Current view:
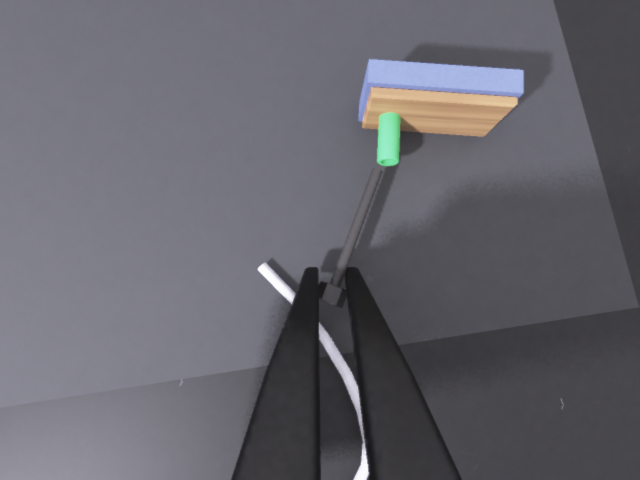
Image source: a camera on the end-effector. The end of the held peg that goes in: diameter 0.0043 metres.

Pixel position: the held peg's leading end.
(377, 170)

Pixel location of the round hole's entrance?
(387, 162)

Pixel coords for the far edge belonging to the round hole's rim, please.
(387, 164)

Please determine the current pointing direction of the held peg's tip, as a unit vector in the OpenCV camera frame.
[0.36, -0.92, 0.16]

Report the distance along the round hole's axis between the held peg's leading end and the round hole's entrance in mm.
2.4 mm

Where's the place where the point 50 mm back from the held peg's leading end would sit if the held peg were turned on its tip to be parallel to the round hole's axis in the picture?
(372, 291)

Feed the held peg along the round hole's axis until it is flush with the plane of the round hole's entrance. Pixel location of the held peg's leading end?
(377, 164)

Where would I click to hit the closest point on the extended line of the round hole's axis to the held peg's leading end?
(387, 167)

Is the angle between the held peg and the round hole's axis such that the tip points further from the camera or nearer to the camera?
Further

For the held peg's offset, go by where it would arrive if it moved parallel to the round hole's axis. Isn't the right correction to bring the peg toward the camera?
Yes

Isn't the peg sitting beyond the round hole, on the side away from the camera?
Yes

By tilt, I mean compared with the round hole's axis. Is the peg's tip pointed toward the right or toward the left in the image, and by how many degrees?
Toward the right, 17°

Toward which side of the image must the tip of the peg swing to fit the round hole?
Left
